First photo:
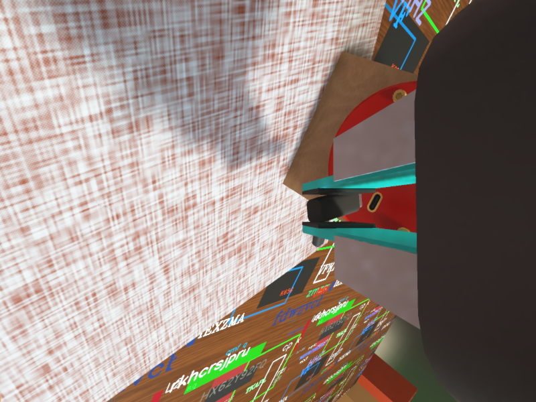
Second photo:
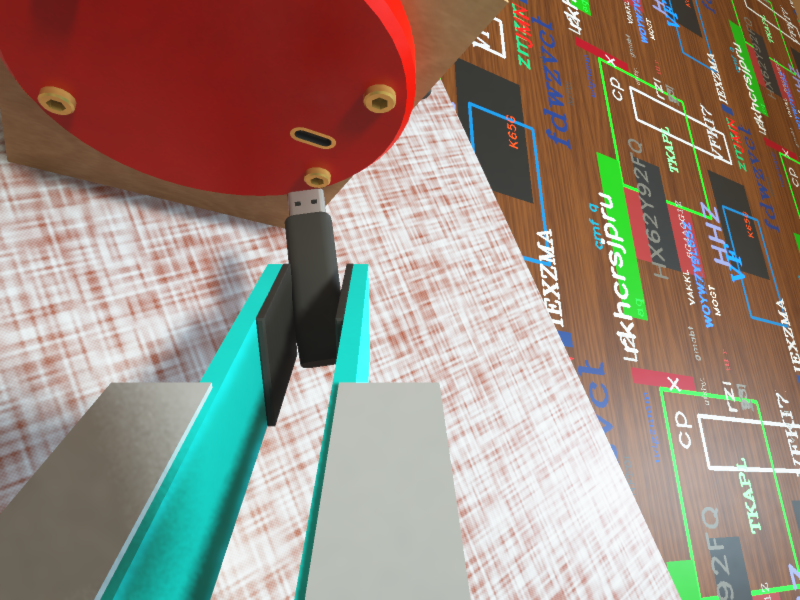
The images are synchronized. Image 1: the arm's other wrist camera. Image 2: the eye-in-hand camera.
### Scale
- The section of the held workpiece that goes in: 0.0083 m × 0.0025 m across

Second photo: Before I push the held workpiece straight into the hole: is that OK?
Not yet. Swing the held workpiece's tail end 9 degrees left and 3 degrees towards the camera, pivoting on its tip. Turn it 30 degrees clockwise, as seen from its tail end. Shift the held workpiece 1.0 mm right and 2.8 mm towards the camera. Then push it straight in.
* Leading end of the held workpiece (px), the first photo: (359, 198)
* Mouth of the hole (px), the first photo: (374, 202)
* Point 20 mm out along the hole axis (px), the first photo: (358, 201)
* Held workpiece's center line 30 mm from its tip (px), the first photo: (326, 207)
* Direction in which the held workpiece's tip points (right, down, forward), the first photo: [0.66, -0.12, 0.74]
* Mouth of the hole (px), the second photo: (313, 138)
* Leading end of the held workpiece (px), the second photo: (305, 192)
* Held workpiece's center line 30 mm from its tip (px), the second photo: (319, 318)
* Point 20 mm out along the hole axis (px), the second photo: (308, 214)
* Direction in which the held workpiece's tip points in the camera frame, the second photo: [-0.15, -0.94, 0.30]
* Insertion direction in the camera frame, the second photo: [0.00, -0.93, 0.37]
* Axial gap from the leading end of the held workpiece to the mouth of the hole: 12.9 mm
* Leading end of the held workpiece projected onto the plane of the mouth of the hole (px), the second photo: (308, 145)
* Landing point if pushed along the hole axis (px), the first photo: (369, 199)
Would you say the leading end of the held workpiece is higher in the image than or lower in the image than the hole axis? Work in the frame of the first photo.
Higher
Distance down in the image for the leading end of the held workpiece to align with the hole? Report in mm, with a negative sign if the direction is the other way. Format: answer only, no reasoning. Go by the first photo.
1.4
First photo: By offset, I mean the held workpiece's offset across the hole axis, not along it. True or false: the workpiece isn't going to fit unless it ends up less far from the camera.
True
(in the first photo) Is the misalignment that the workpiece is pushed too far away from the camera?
Yes
